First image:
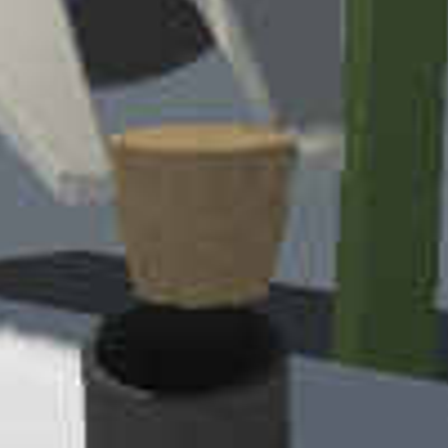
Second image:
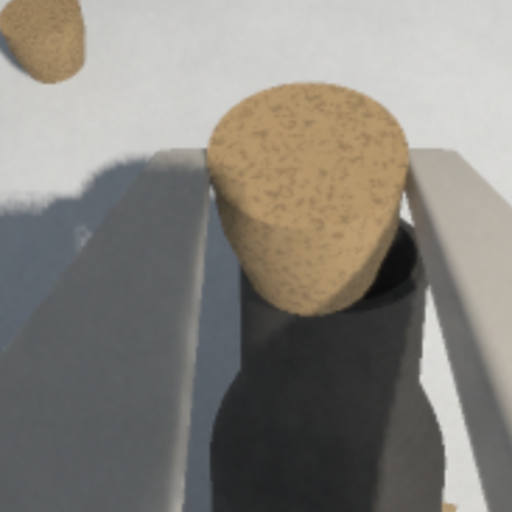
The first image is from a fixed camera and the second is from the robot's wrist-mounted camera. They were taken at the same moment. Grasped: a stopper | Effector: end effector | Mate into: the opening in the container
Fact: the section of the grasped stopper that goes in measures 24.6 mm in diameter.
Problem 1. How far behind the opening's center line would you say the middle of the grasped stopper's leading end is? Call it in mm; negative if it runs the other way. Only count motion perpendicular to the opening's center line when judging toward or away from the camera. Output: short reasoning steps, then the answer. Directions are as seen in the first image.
The first image: leading end at (202, 291), opening at (184, 347)
The second image: leading end at (311, 257), opening at (333, 247)
Let g be the gap along the axis, d the offset away from the first image's camera, and s the offset to the right in the first image
s ≈ 2.8 mm
In the first image it looks 7.8 mm out along the axis: 0.86 g + 0.5 d = 7.8
In the second image it looks -1.7 mm out along the axis: 0.81 g - 0.58 d + 0.03 s = -1.7
Solving: g = 4.0 mm, d = 8.7 mm
Answer: 8.7
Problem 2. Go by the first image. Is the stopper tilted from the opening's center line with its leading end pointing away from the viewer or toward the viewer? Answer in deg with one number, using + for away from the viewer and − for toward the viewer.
-16
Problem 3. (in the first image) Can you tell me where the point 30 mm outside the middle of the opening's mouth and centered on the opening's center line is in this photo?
(177, 152)
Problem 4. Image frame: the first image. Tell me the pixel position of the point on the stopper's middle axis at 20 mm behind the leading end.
(200, 153)
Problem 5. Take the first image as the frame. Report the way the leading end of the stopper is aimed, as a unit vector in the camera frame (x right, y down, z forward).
[0.01, 0.99, 0.14]
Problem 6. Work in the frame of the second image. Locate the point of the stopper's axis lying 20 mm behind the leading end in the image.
(307, 160)
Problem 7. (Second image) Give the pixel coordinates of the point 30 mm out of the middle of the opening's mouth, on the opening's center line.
(340, 70)
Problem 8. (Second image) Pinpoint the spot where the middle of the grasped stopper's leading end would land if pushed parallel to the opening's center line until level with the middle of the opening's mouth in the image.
(310, 280)
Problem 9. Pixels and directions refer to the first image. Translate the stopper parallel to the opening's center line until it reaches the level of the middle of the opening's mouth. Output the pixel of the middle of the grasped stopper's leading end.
(203, 316)
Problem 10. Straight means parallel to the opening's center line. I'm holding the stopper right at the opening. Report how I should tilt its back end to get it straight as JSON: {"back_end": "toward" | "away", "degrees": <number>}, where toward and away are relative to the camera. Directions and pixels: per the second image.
{"back_end": "away", "degrees": 16}
